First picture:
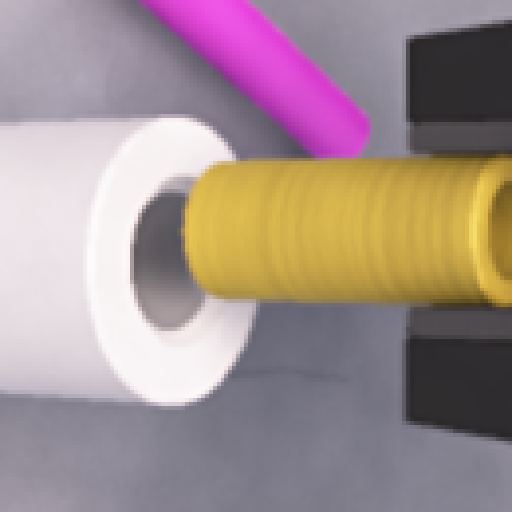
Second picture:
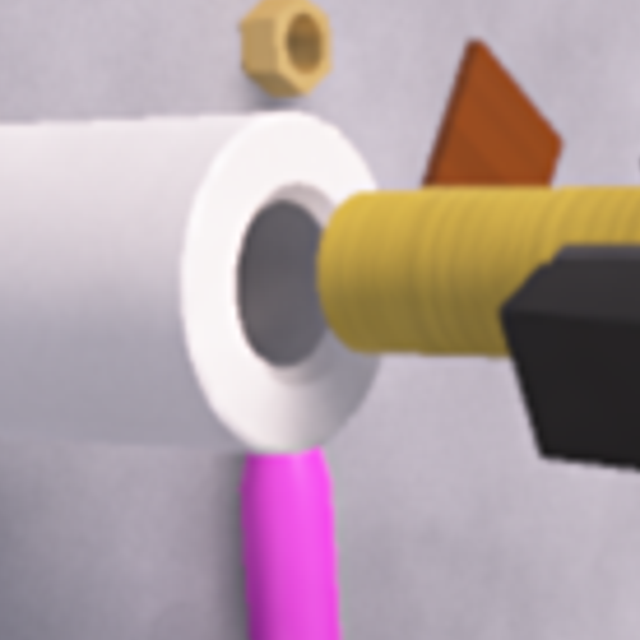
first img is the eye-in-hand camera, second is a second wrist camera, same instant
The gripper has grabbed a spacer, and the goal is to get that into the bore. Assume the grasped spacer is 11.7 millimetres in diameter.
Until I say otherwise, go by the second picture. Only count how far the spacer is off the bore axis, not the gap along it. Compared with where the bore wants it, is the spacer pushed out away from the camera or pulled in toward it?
Pushed out

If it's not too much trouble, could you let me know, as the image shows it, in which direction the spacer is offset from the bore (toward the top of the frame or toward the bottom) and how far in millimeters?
Toward the top of the frame, 0.9 mm

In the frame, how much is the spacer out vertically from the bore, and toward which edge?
0.9 mm, toward the top edge

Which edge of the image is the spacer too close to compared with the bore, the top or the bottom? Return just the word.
top
